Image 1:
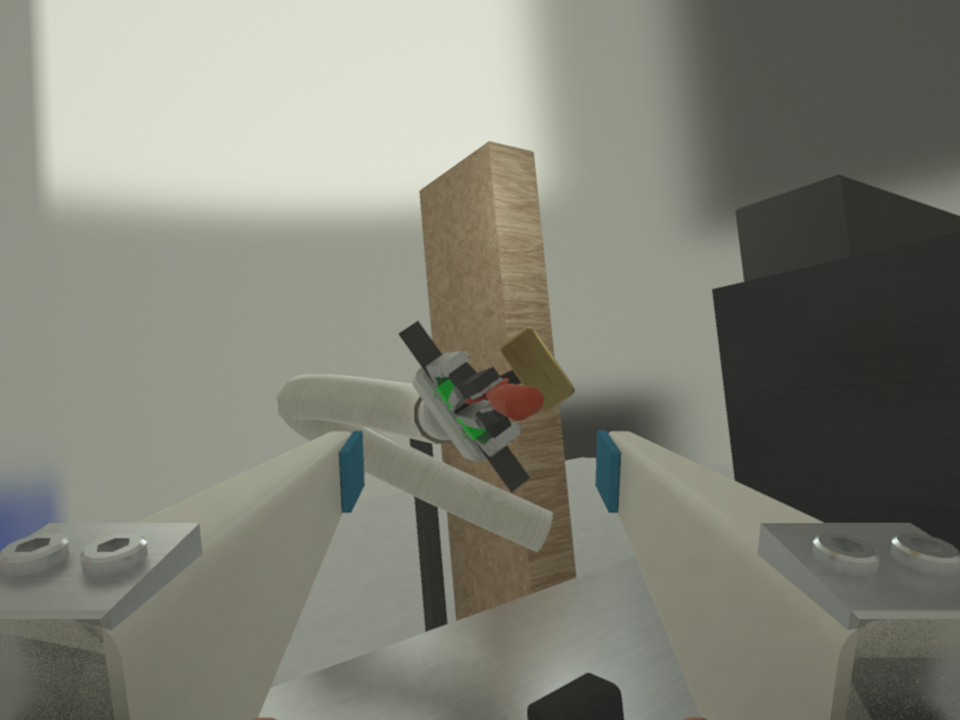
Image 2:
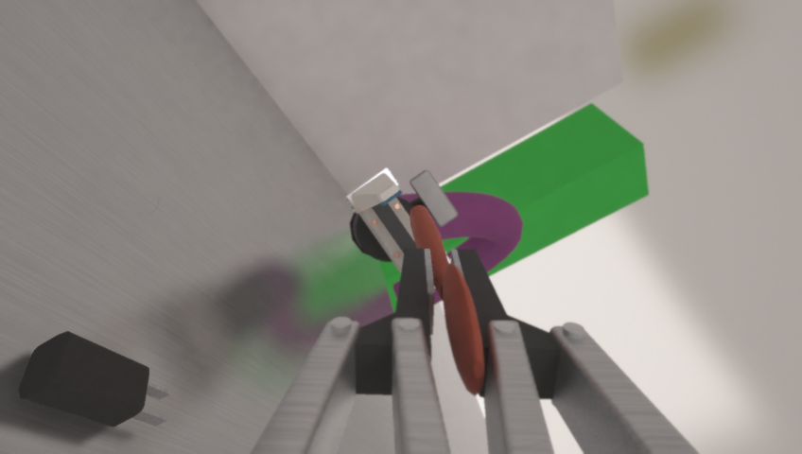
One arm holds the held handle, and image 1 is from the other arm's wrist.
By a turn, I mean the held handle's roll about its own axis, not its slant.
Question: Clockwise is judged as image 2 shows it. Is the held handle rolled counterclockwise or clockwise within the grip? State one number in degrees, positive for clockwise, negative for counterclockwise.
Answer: -6
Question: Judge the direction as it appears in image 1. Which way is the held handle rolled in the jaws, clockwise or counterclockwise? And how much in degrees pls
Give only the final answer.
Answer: 6 degrees clockwise
